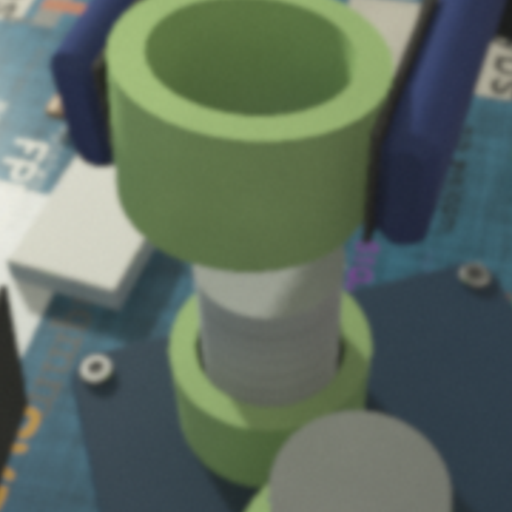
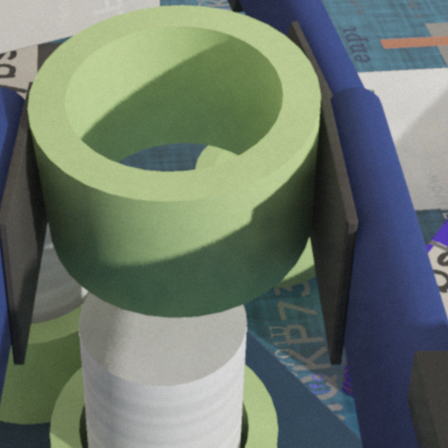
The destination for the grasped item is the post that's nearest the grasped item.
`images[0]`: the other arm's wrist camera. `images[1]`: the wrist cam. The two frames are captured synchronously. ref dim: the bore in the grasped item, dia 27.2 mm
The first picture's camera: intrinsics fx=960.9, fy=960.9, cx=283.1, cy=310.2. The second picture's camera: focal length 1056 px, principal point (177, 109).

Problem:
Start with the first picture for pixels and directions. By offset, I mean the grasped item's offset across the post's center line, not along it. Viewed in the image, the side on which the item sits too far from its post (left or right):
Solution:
Left
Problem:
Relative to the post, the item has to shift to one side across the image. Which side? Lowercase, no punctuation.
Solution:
right
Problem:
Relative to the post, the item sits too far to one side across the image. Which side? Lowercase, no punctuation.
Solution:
left
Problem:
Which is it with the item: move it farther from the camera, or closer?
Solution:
Move it farther from the camera, 1.8 mm.
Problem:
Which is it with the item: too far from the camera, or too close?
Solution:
Too close to the camera, 1.8 mm.
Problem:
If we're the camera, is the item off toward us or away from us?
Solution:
toward us
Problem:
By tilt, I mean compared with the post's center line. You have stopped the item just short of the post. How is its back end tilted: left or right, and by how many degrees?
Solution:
Right, 5°
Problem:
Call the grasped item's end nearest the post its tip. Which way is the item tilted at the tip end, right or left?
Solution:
Left
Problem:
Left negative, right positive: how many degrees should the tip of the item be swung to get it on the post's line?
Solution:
5°
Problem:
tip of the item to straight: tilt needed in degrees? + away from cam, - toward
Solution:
+5°
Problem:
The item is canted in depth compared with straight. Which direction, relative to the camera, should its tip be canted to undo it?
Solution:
Away from the camera
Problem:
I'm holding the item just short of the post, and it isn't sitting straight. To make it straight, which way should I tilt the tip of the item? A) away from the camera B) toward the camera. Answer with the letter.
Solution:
A
